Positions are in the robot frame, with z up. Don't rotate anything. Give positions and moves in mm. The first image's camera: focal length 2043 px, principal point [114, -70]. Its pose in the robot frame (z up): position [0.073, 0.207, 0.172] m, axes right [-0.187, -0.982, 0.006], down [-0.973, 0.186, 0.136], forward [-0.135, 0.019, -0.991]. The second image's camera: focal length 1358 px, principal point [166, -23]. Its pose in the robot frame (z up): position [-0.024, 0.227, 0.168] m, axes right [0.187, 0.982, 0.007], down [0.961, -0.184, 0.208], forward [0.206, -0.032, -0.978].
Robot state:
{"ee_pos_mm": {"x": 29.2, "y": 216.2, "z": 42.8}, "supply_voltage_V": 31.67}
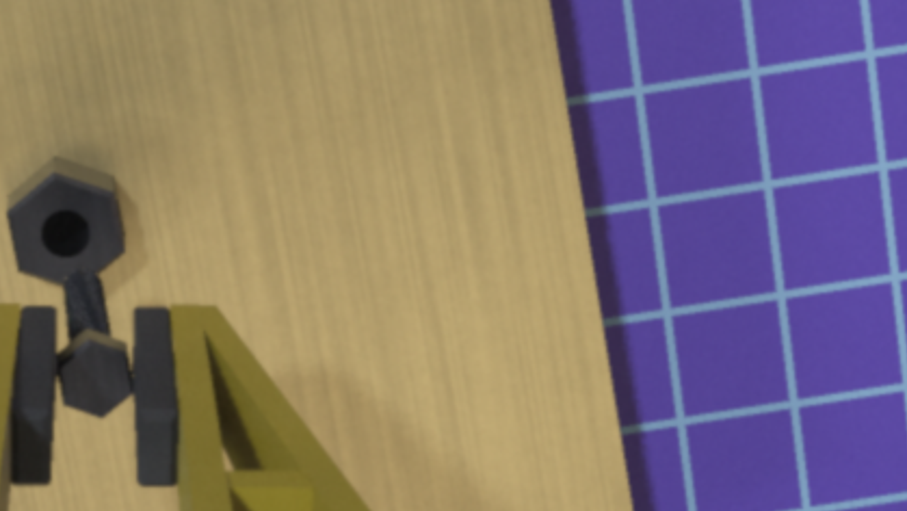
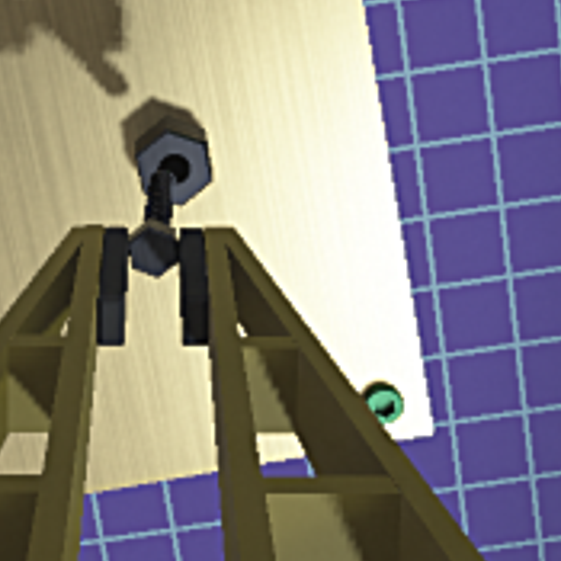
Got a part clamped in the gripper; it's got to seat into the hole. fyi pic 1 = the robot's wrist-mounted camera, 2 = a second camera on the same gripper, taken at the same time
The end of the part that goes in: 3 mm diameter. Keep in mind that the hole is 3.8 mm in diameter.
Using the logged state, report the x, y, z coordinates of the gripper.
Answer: {"x": 29.2, "y": 216.2, "z": 42.8}
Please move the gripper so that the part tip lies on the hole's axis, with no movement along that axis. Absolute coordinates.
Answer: {"x": 31.0, "y": 217.3, "z": 42.8}
